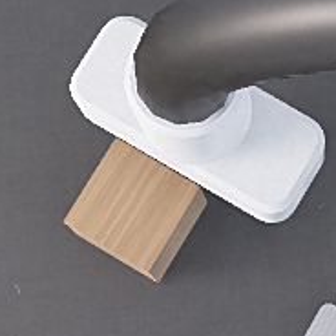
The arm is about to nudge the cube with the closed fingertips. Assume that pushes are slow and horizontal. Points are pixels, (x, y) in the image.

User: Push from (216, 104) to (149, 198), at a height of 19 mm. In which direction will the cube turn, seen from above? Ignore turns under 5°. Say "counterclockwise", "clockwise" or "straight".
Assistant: straight
